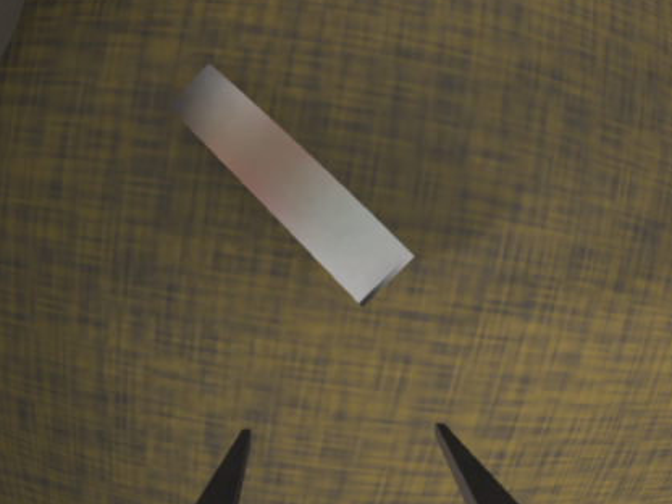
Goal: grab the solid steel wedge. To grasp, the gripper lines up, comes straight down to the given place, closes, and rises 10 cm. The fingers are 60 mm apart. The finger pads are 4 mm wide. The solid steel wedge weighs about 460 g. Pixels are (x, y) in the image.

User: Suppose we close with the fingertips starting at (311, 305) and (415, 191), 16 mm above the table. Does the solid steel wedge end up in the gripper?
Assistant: Yes
